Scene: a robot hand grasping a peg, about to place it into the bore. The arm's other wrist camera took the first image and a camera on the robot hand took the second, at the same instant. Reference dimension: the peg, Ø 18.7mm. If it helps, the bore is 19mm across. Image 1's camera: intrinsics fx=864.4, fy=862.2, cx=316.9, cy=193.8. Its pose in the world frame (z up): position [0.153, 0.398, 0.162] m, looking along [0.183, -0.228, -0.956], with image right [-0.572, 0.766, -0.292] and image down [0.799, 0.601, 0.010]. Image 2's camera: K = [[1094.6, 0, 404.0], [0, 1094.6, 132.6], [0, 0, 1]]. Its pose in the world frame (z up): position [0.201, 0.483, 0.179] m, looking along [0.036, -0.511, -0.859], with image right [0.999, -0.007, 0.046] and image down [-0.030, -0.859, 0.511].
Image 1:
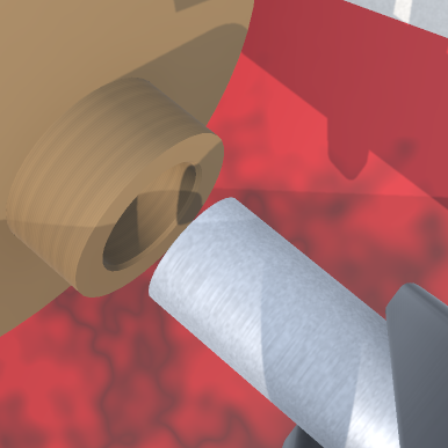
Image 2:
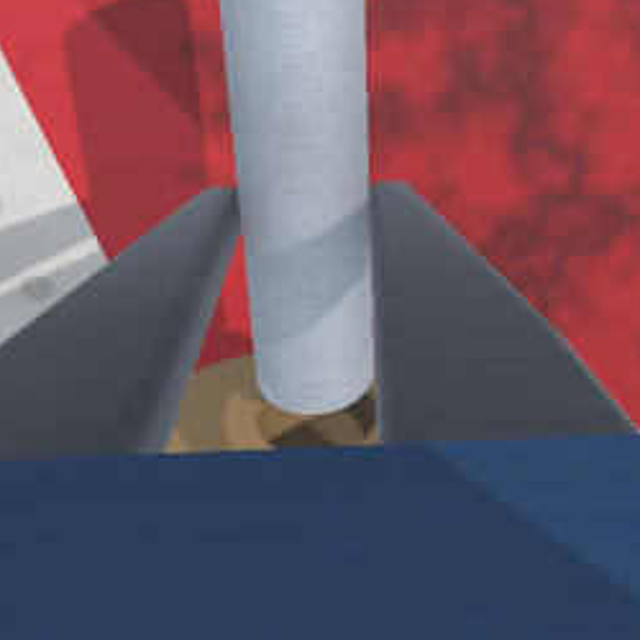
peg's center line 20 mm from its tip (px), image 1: (300, 336)
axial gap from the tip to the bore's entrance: 8 mm
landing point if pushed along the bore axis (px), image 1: (157, 217)
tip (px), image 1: (194, 248)
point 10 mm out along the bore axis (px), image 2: (313, 364)
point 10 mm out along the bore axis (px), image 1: (204, 258)
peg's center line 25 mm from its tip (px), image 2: (307, 245)
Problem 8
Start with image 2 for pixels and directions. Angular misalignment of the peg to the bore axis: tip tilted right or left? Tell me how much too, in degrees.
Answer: 0°
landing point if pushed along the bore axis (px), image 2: (317, 406)
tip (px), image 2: (315, 371)
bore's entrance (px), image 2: (316, 411)
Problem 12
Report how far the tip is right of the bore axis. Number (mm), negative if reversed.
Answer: 0
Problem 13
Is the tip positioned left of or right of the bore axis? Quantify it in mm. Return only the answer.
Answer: 0 mm
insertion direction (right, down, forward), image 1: [-0.77, -0.60, 0.23]
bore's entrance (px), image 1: (154, 216)
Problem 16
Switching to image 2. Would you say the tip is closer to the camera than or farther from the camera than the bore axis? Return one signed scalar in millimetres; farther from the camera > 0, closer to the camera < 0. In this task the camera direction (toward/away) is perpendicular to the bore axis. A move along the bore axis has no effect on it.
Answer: 1
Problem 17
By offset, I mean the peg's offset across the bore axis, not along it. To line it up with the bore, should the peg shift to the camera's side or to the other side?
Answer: the camera's side
